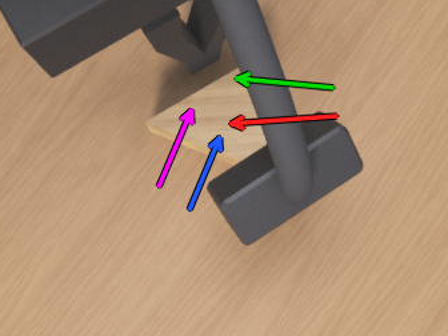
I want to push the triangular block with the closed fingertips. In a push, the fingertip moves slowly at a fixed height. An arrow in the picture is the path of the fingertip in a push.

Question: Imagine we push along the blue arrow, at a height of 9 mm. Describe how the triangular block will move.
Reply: It slides along with almost no turn.

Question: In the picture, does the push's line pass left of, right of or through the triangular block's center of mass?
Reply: Through it

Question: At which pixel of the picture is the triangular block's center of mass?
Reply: (225, 121)

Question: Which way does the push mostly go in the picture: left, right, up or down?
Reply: up

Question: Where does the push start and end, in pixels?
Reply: From (189, 208) to (219, 138)
